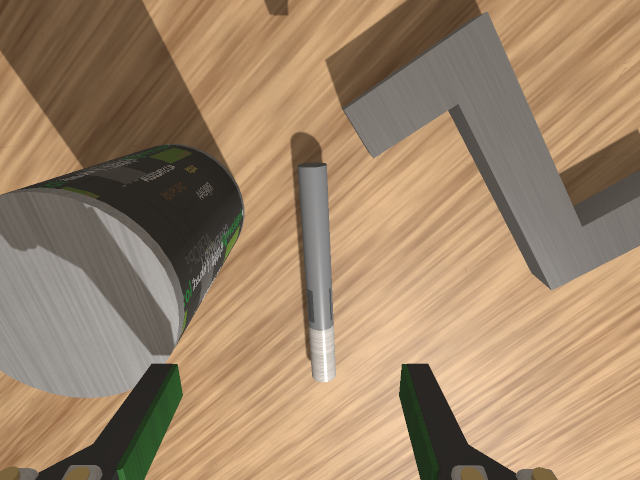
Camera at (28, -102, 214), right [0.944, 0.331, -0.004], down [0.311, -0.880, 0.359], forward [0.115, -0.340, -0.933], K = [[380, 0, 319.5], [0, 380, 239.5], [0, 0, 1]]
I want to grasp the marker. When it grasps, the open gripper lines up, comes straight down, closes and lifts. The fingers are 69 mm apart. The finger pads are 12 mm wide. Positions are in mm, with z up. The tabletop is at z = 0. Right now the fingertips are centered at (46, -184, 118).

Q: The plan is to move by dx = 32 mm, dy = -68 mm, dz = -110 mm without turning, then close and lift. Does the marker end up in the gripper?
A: Yes.
